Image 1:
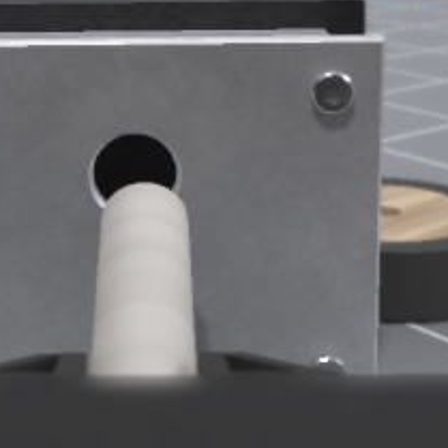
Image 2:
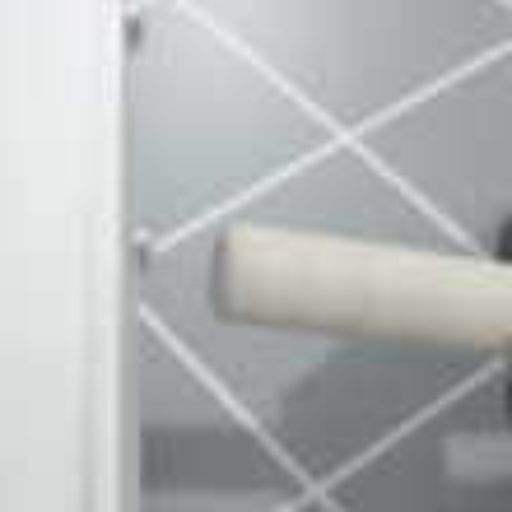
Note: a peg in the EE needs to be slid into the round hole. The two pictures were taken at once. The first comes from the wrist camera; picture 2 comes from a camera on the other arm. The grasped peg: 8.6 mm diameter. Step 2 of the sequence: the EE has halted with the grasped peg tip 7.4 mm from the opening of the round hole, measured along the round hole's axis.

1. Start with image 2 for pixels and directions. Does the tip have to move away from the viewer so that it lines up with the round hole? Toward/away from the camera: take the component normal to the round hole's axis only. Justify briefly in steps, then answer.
Image 2: tip at [217, 271], round hole at [130, 266]
Image 1: tip at [144, 217], round hole at [134, 175]
Let g be the gap along the axis, d the offset away from image 2's camera, and s the offset downward in image 2
s ≈ 0.6 mm
In image 2 it looks 7.4 mm out along the axis: 1.0 g + 0.02 d = 7.4
In image 1 it looks 4.1 mm out along the axis: 0.28 g + 0.73 d + 0.62 s = 4.1
Solving: g = 7.4 mm, d = 2.3 mm
Final answer: No

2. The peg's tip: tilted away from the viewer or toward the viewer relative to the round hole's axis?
Toward
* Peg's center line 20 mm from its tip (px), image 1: [143, 341]
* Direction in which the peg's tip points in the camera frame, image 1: [0.02, -0.39, 0.92]
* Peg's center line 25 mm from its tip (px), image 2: [485, 309]
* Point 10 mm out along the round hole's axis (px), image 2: [248, 263]
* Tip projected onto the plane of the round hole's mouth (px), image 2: [131, 273]
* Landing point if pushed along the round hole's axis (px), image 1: [144, 195]
